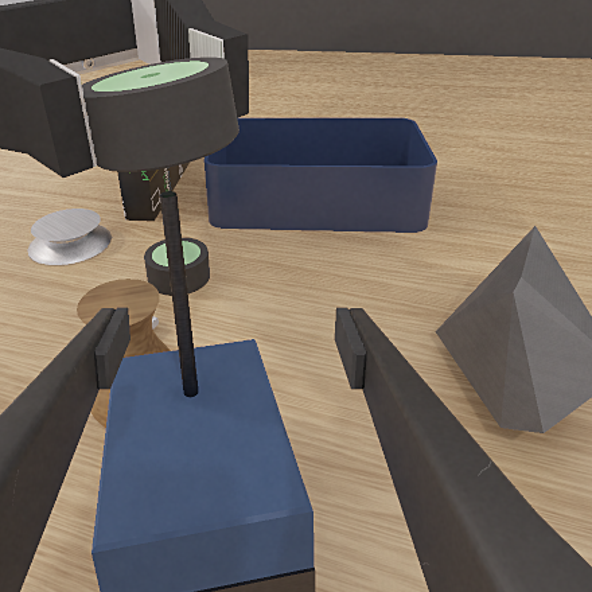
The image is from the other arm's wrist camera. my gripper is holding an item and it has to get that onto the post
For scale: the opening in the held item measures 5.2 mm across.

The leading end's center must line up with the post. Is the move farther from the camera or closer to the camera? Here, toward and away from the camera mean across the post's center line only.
closer
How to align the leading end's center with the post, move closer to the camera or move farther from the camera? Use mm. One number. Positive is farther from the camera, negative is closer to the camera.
-4.8
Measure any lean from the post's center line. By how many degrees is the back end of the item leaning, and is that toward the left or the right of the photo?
7°, toward the left.
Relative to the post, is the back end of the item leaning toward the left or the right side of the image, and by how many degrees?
Toward the left side, 7 degrees
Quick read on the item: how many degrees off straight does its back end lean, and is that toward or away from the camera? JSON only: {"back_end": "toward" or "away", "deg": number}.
{"back_end": "toward", "deg": 5}
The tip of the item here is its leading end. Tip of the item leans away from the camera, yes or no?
Yes
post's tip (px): [168, 193]
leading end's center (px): [167, 144]
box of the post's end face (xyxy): [161, 191, 175, 195]
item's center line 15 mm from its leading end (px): [153, 89]
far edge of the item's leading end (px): [164, 126]
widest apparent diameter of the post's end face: 14 px
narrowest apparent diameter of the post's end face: 4 px
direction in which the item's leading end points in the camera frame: [0.16, 0.88, 0.44]
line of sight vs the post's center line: 74 degrees
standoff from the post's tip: 12.0 mm
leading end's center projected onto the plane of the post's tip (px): [171, 187]
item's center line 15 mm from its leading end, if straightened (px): [160, 87]
